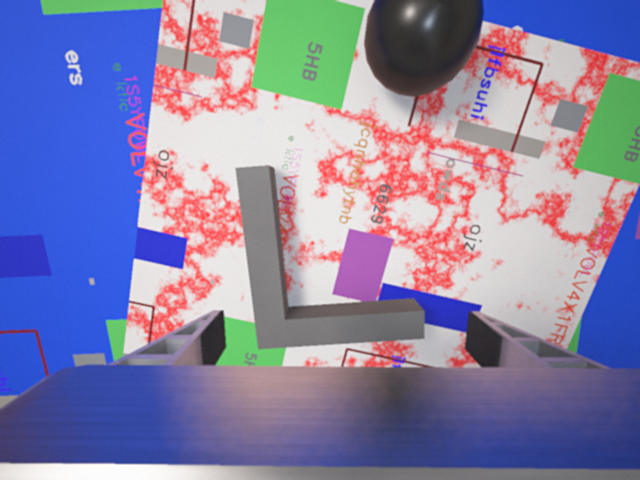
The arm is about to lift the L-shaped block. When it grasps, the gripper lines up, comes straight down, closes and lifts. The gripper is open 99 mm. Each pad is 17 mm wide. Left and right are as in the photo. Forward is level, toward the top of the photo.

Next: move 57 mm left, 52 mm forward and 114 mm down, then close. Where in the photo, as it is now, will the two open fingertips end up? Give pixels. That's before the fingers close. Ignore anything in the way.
(198, 195) and (324, 195)

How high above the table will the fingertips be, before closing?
10 mm

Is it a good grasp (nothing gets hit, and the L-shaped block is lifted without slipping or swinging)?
Yes.
